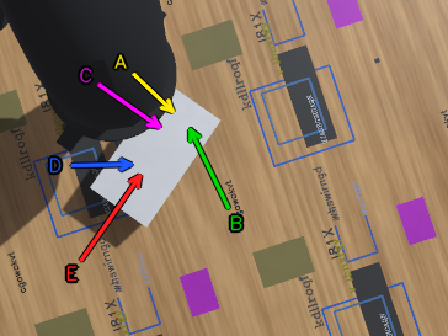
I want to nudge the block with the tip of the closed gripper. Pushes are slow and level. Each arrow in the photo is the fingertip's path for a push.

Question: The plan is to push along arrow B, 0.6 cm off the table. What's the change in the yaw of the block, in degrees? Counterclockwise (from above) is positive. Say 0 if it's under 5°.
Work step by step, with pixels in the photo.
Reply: The push goes from [228, 207] to [190, 129].
In the photo, it goes mostly up.
The center of mass is at [154, 152].
The push's line passes right of the center of mass.
Pushing up, right of the center of mass, turns it counterclockwise.
Answer: 28
